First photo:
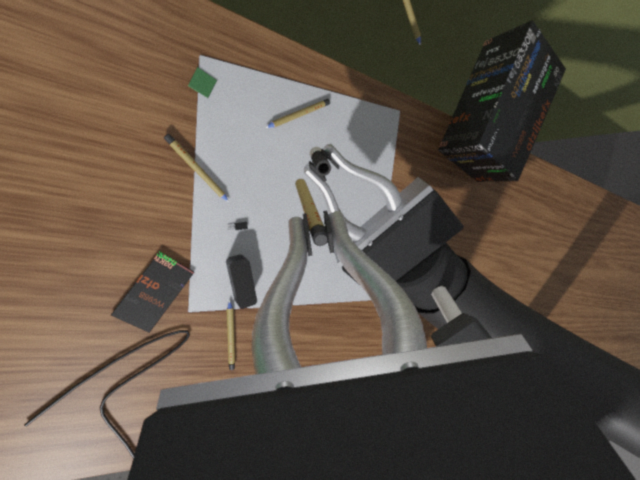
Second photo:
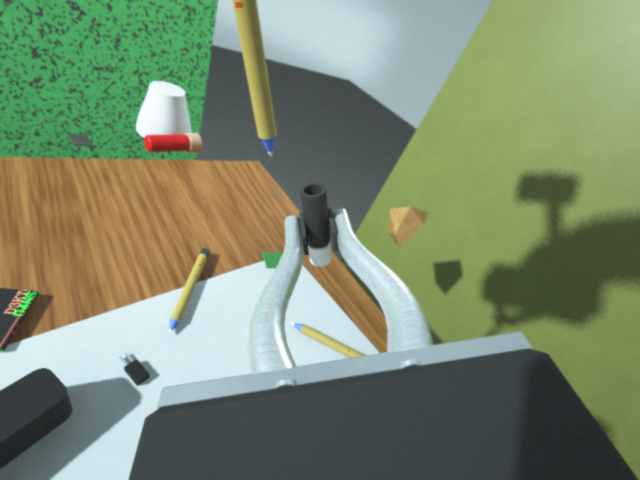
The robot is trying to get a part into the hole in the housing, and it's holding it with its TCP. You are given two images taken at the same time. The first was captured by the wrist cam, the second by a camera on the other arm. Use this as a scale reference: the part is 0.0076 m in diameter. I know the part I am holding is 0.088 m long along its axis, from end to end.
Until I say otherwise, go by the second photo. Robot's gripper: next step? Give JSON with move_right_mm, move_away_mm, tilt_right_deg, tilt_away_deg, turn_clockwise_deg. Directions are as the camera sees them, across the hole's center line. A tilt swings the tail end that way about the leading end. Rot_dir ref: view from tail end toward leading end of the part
{"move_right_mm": 15.8, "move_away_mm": -11.2, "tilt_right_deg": -2, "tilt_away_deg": 1, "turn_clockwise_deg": 0}
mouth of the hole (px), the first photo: x=323, y=168
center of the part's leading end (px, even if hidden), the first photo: x=299, y=179
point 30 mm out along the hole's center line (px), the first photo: x=330, y=181
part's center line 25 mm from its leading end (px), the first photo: x=303, y=191
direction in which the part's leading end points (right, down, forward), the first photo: [-0.16, -0.49, 0.86]
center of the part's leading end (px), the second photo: x=270, y=155
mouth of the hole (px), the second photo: x=312, y=189
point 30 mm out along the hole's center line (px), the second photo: x=305, y=122
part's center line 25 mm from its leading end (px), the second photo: x=260, y=95
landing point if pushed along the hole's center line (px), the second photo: x=276, y=181
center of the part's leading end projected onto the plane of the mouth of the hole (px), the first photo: x=297, y=173
